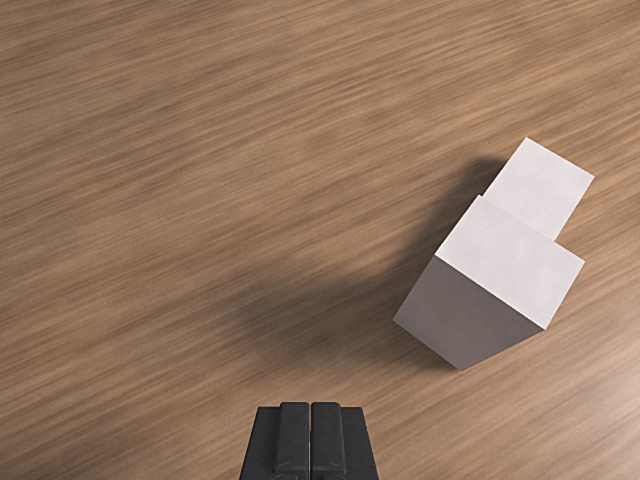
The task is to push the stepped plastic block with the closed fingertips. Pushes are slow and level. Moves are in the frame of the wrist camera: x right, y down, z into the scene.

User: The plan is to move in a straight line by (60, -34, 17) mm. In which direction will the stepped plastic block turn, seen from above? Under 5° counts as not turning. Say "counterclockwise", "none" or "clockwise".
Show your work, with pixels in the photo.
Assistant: The push goes from (309, 445) to (531, 290).
In the photo, it goes mostly right.
The center of mass is at (489, 260). Projected to the push's height, it's at (530, 218).
The push's line passes below the center of mass.
Pushing right, below the center of mass, turns it counterclockwise.
Answer: counterclockwise

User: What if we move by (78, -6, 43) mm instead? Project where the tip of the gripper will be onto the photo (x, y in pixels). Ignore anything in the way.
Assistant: (549, 368)

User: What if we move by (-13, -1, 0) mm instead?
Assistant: (252, 442)

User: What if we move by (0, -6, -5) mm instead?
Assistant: (309, 430)

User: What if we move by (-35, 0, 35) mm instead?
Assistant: (200, 394)

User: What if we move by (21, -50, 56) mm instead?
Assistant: (372, 234)

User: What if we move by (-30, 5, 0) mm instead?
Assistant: (183, 467)

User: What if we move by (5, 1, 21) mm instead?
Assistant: (330, 416)
